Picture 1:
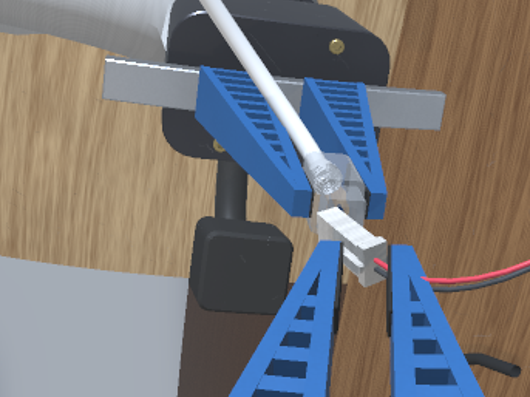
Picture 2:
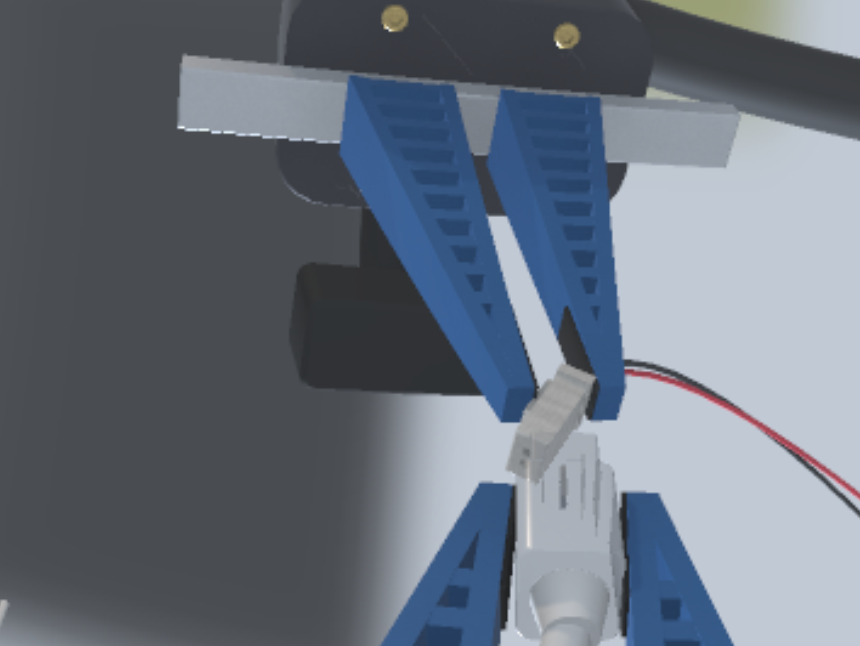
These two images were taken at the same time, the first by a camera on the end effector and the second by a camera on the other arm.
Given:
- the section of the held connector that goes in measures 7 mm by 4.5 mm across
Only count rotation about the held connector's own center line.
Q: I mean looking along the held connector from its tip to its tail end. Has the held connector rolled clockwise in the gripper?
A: yes
